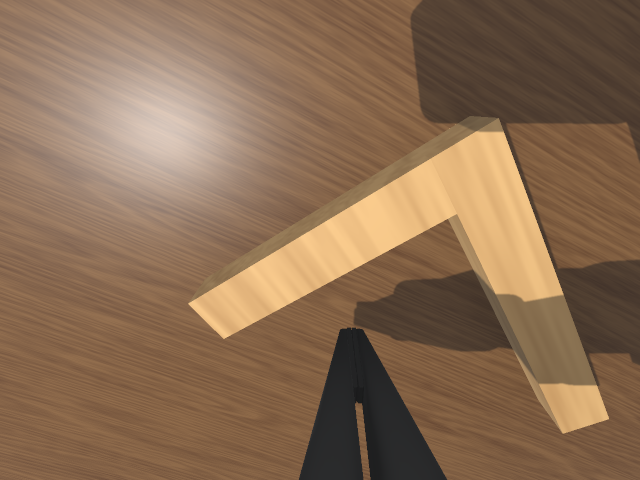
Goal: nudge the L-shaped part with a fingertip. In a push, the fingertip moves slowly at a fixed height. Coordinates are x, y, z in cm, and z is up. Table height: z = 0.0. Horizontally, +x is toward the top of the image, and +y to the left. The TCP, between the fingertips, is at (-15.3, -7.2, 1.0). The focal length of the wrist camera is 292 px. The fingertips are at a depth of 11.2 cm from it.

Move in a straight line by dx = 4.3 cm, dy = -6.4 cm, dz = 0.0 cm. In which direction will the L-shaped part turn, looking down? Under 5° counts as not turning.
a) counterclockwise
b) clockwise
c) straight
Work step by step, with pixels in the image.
The push goes from (350, 334) to (556, 232).
In the image, it goes mostly right.
The center of mass is at (444, 283). Projected to the push's height, it's at (447, 286).
The push's line passes through the center of mass.
Pushing right, through the center of mass, slides it with almost no turn.
Answer: c

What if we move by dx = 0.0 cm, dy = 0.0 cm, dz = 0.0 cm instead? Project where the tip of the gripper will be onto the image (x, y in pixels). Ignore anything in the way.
(350, 335)
